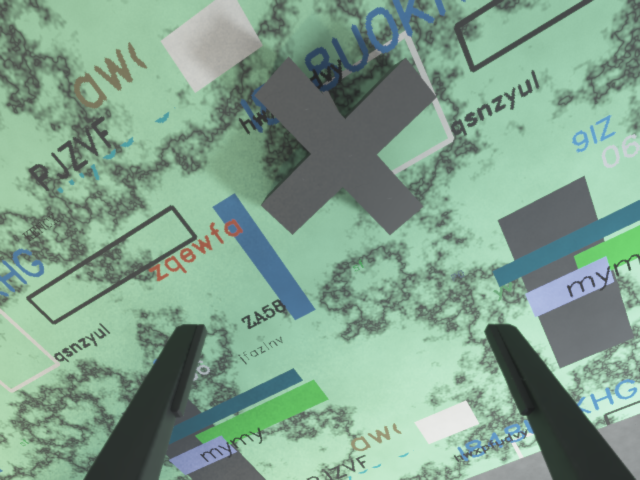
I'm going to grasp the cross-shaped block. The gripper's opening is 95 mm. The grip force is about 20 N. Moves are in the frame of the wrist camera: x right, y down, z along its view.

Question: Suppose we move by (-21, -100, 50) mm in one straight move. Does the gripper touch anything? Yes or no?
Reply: No

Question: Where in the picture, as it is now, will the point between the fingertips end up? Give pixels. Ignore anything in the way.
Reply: (295, 96)

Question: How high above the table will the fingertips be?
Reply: 65 mm

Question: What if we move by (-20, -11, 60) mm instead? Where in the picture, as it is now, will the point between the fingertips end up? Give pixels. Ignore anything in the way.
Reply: (298, 275)

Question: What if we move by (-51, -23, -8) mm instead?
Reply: (186, 261)

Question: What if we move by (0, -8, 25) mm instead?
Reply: (341, 291)

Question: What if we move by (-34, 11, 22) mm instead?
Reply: (258, 340)

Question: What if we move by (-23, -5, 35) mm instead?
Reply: (288, 294)

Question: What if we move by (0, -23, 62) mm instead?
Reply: (337, 252)

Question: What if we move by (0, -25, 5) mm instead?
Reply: (344, 252)
